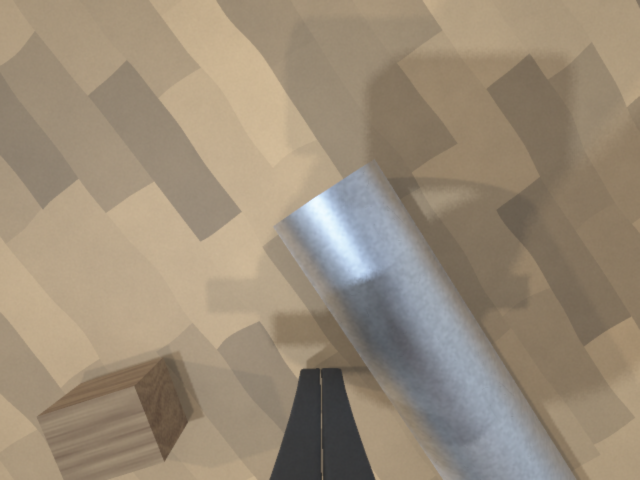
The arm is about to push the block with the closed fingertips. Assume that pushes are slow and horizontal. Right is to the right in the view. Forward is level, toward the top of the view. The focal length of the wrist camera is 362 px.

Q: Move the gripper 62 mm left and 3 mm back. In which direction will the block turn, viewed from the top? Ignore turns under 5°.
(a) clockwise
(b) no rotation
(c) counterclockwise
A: c
